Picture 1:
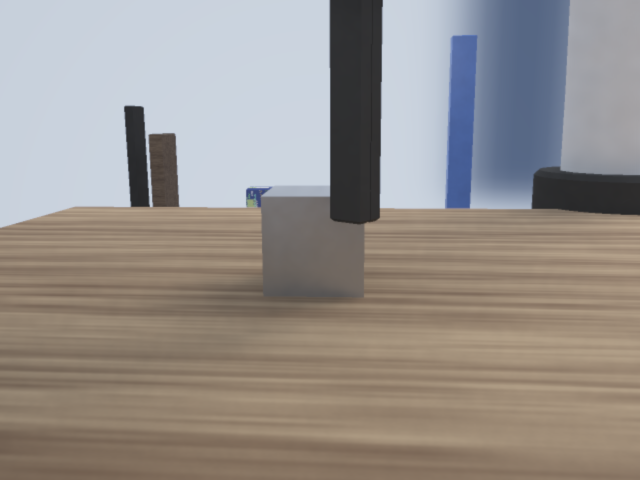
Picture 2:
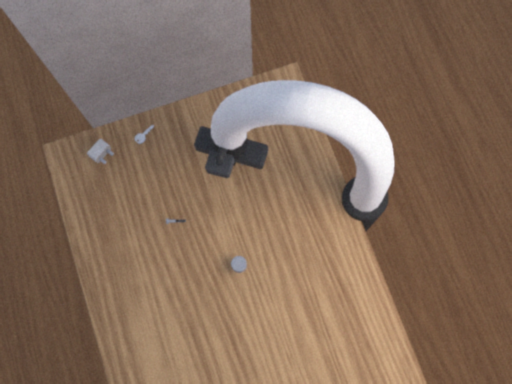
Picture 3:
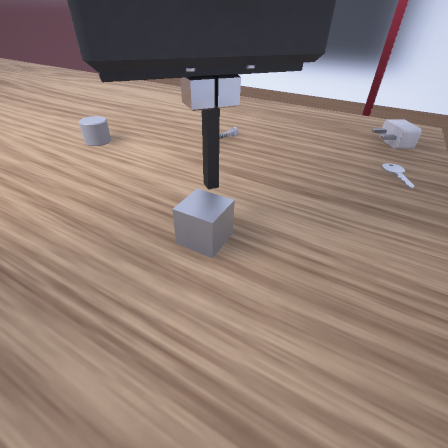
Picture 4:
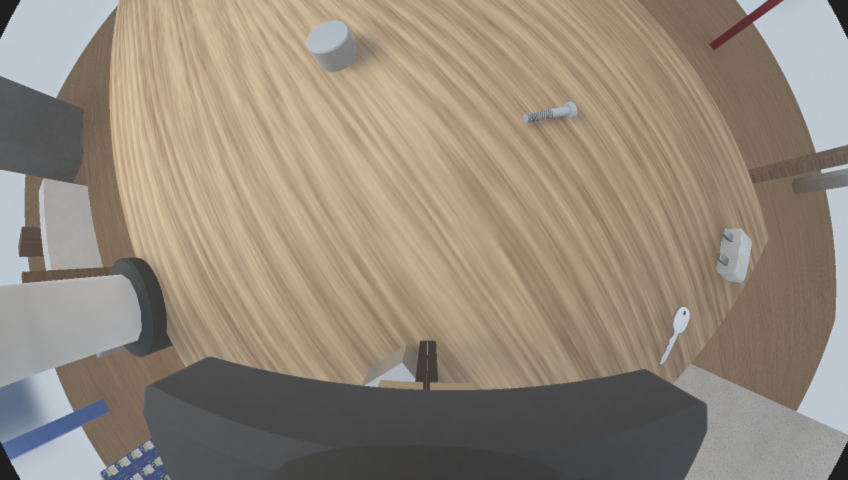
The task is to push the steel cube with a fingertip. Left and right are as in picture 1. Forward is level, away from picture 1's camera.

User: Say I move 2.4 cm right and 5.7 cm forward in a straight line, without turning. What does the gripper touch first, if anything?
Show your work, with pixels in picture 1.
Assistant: Path of the gripper's tip: (355, 221) to (416, 194)
Height above the table: 2.4 cm to 2.4 cm
After 0.9 cm, a finger hits the steel cube at (361, 196).
Answer: The steel cube
